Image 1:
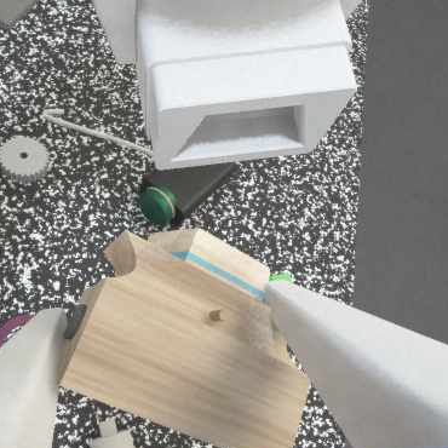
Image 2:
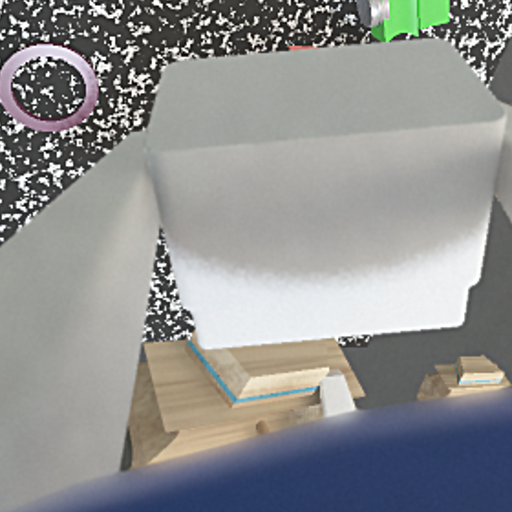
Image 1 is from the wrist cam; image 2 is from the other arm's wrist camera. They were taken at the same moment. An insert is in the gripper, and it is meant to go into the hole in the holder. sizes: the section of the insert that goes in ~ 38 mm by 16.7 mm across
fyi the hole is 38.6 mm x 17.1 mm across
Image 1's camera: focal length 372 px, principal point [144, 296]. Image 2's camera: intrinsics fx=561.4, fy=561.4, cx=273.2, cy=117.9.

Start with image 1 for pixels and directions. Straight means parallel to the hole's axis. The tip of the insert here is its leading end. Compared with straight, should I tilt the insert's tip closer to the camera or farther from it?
Closer to the camera.

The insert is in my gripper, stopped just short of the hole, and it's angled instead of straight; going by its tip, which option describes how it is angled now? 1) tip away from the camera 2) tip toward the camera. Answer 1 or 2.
1

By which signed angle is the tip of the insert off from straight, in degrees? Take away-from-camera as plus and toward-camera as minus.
+12°

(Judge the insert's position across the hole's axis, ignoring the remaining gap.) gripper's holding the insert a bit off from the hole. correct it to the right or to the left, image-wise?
to the right

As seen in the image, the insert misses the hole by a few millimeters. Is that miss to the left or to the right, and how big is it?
To the left, 13.1 mm

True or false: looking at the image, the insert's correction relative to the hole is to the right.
True

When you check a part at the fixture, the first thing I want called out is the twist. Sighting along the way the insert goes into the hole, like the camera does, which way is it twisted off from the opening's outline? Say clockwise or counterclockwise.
clockwise

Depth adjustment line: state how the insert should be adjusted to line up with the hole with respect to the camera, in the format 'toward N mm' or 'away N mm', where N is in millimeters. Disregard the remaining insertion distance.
toward 5.9 mm

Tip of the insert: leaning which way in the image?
Right
